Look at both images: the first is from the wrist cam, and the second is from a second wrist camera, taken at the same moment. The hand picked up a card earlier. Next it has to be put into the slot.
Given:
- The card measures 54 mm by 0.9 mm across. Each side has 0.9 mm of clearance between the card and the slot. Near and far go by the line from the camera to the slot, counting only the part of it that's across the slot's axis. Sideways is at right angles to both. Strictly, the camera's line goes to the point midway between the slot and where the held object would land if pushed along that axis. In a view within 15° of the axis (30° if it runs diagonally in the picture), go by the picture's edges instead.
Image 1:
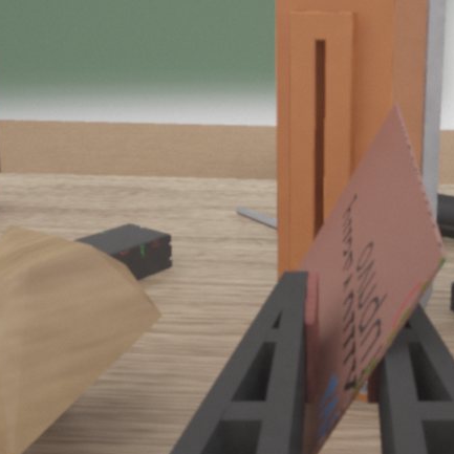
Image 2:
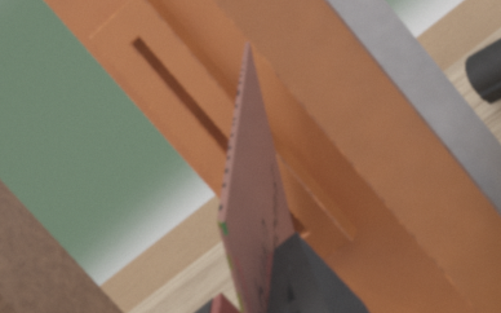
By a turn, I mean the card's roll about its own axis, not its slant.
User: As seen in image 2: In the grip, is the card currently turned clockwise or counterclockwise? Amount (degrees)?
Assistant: 29° clockwise
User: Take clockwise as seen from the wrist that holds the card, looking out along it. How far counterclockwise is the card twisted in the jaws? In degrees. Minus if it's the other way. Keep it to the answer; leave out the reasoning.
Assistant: -29
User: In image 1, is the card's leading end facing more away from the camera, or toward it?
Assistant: away
